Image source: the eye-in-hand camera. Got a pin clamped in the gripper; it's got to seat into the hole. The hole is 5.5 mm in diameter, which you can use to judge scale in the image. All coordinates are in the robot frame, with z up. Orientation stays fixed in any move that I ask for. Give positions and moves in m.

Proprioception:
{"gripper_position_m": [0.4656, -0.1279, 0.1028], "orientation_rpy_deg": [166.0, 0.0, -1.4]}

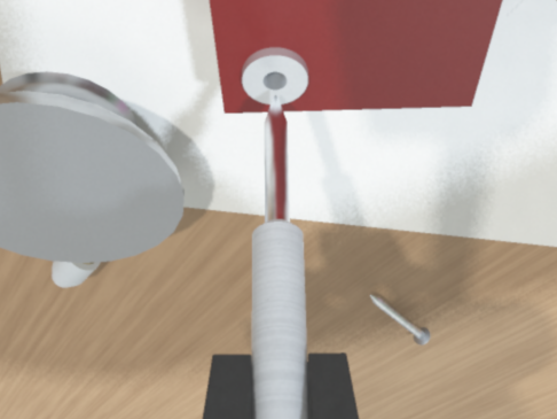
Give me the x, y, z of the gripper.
[0.4656, -0.1279, 0.1028]
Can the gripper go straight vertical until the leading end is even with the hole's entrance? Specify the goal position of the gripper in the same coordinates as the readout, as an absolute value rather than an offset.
[0.4656, -0.1279, 0.0982]
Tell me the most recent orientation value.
[166.0, 0.0, -1.4]
